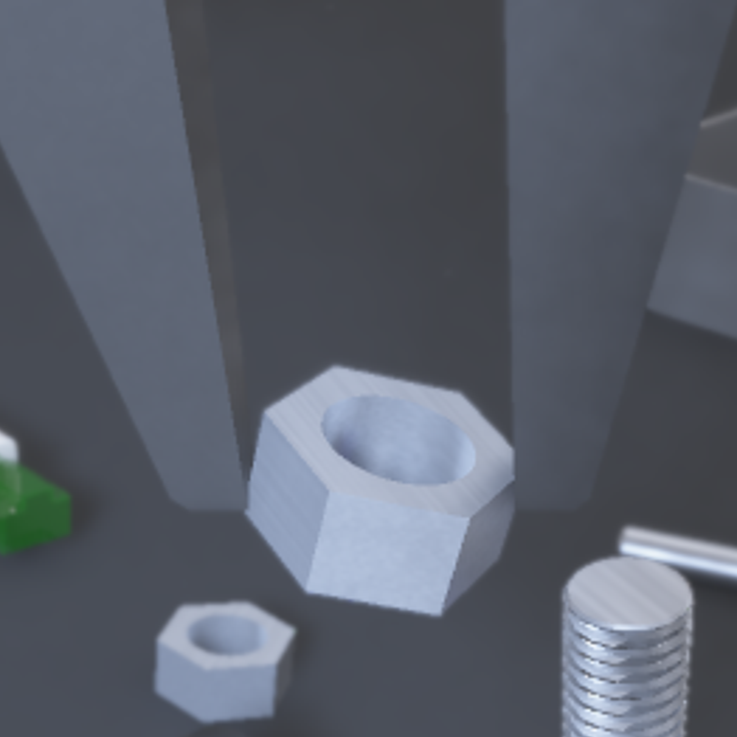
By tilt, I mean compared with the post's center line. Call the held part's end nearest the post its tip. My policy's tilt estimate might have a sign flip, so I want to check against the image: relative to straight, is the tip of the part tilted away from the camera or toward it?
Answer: The tip is tilted away from the camera.
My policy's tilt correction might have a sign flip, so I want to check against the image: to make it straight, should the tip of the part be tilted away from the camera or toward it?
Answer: The tip should be tilted toward the camera.
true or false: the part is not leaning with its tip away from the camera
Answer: false
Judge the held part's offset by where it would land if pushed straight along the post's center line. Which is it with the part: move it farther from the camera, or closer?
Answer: Move it farther from the camera, 2.7 mm.
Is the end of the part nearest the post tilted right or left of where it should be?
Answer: left
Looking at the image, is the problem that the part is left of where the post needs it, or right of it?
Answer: It's left of it.
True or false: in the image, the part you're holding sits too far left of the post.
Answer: True
